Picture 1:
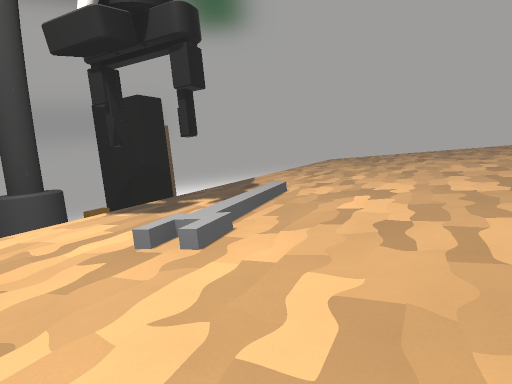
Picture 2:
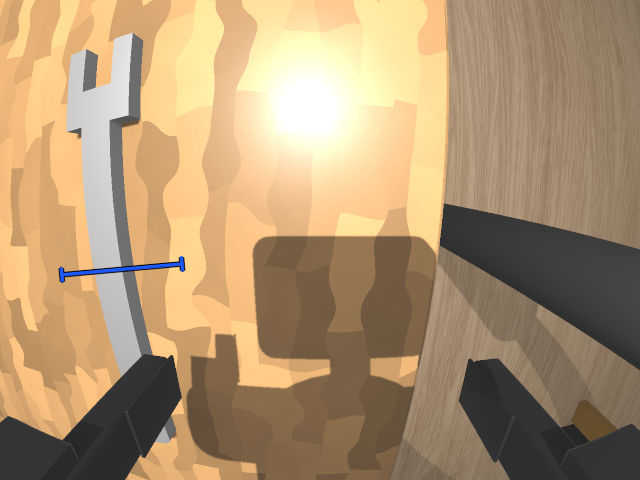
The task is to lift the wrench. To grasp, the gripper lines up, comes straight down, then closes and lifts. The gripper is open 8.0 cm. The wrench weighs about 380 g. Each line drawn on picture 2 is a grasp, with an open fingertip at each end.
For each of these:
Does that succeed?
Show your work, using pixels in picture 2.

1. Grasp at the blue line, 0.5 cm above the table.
Open fingertips: [61, 274] and [182, 263]
Way in: clear.
The fingers overlap it by 0.5 cm from their tips.
Width at the pads: 1.8 cm
Once gripped, the pads press on it head-on.
Weight: about 380 g
Center of mass: [109, 242], 1.4 cm horizontally from the middle of where it's gripped
The pads can hold that.
Answer: Yes.
